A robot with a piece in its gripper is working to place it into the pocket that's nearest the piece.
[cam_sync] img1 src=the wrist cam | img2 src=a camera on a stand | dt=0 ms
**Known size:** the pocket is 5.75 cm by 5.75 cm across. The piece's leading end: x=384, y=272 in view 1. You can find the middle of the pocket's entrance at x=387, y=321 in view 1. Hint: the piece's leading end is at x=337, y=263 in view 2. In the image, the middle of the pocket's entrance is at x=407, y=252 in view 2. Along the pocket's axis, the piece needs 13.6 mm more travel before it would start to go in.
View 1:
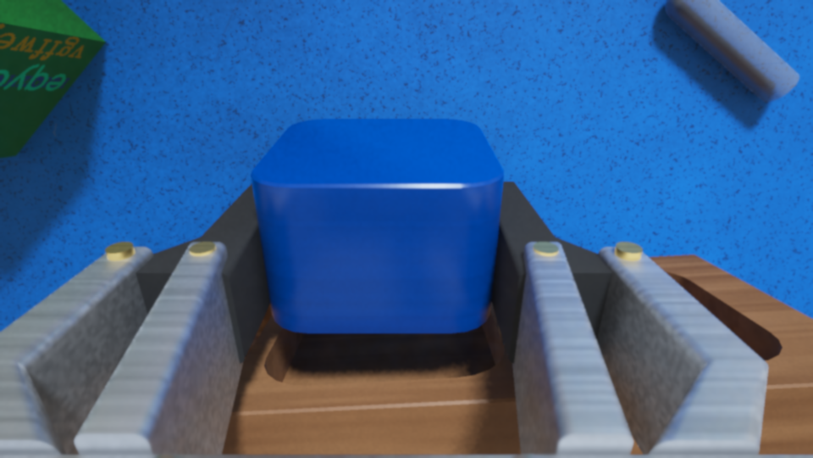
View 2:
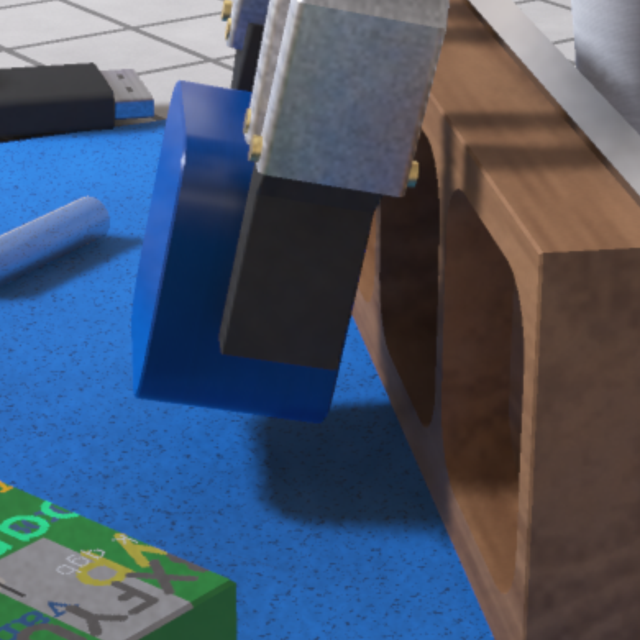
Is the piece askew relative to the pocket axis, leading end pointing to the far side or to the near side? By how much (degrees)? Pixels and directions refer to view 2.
0.8° to the far side
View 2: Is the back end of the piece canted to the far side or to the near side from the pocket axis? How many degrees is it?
0.8° to the near side
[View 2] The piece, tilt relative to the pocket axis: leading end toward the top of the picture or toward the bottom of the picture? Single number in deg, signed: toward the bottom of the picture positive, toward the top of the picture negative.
11.8
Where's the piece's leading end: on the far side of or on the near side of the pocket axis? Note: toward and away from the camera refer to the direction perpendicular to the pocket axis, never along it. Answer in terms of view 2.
far side
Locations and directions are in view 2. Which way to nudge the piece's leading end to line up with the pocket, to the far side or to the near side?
near side
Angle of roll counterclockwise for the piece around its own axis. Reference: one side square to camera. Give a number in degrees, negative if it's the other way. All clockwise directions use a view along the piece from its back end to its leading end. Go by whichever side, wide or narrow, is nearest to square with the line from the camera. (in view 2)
-19.8
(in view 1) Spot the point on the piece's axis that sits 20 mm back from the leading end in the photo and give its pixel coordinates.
x=382, y=204
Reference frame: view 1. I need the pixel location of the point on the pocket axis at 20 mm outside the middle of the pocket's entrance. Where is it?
x=381, y=251
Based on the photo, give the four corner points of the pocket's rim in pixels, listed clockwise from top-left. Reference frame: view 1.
x=304, y=286, x=477, y=277, x=515, y=374, x=249, y=388
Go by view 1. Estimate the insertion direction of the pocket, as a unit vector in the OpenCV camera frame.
[0.06, 0.96, 0.27]
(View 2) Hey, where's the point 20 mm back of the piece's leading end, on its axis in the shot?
x=235, y=247
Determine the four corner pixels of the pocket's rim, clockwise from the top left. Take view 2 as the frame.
x=382, y=68, x=441, y=158, x=433, y=450, x=378, y=330
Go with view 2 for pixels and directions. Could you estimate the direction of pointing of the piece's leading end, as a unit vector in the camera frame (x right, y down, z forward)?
[0.96, 0.16, 0.23]
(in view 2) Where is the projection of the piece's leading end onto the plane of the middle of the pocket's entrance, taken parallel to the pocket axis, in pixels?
x=407, y=259
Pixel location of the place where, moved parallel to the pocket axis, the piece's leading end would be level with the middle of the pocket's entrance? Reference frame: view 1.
x=387, y=318
